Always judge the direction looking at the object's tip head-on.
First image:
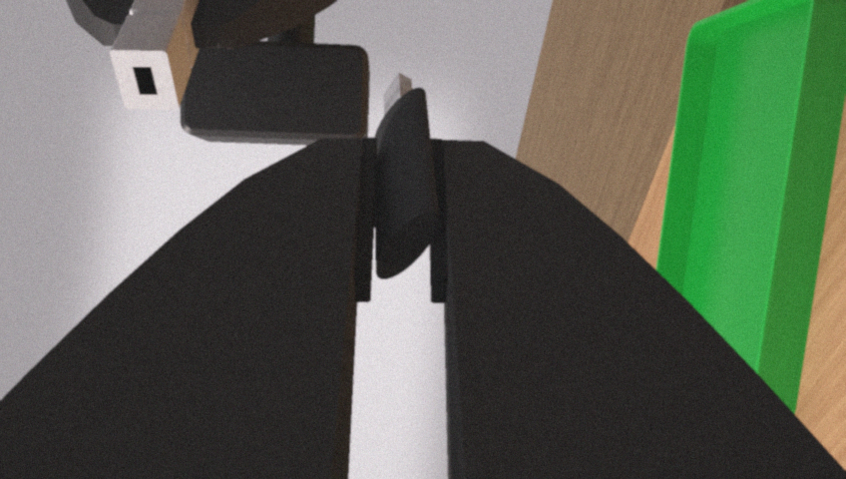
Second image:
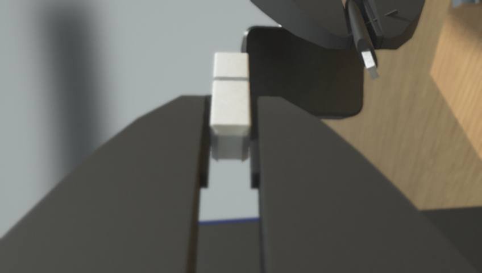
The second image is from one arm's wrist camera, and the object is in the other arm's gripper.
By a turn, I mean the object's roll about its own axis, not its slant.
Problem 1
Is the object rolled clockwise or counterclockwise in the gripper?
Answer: Counterclockwise
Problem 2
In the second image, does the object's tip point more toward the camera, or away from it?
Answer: Toward
